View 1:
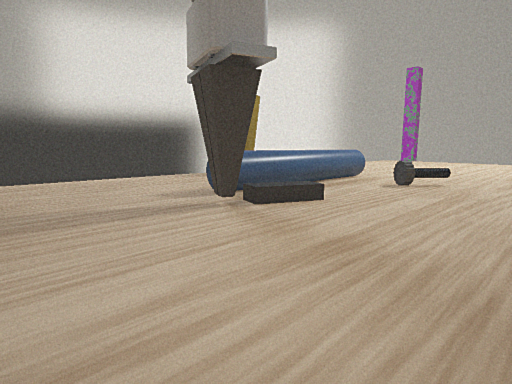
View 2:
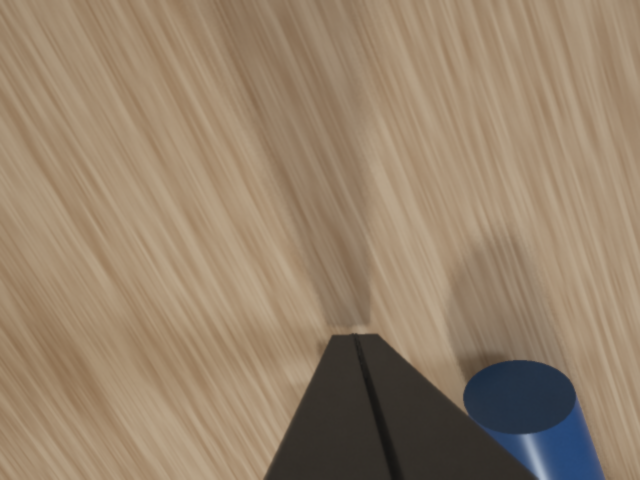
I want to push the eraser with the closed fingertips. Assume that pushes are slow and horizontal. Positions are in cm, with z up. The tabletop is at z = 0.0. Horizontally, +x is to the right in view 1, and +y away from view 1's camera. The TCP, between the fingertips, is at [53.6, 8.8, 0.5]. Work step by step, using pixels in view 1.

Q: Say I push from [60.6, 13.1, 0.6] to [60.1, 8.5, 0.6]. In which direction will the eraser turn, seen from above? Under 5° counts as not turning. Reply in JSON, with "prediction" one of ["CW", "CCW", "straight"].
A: Center of mass: [283, 191]
Path: [321, 186] to [326, 195]
Looking along the push, its line passes 2.7 cm left of the center of mass.
Pushing on the left turns it clockwise.
Answer: {"prediction": "CW"}
